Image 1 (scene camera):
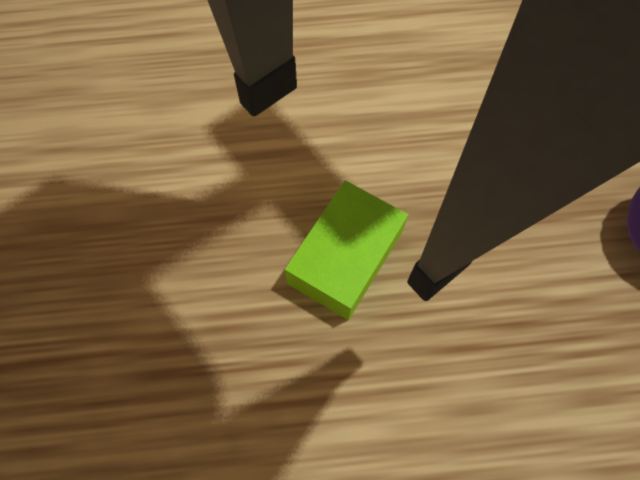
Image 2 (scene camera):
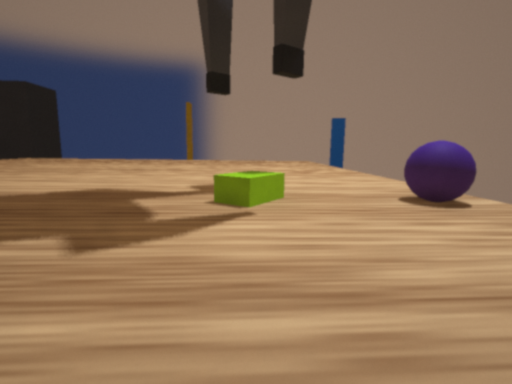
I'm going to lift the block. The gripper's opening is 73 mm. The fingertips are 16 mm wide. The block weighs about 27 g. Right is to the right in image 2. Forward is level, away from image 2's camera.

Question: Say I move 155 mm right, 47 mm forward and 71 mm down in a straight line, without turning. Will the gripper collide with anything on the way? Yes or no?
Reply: Yes
